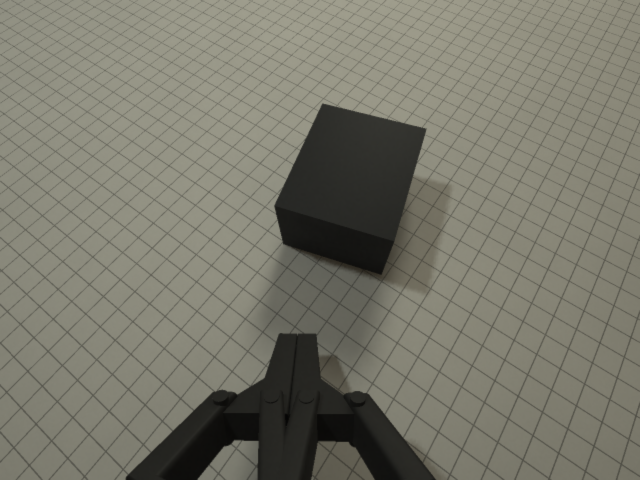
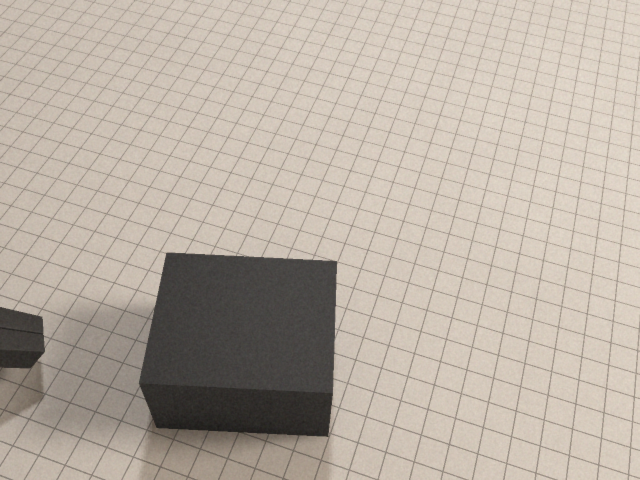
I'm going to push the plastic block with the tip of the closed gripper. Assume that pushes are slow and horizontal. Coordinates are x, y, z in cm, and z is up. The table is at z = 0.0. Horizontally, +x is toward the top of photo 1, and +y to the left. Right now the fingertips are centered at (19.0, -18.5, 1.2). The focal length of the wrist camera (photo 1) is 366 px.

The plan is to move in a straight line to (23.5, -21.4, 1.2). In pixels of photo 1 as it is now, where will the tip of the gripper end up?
(367, 238)

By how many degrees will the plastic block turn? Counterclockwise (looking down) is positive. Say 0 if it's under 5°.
15

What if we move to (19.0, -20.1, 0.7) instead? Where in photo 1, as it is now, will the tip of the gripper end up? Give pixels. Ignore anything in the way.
(339, 347)
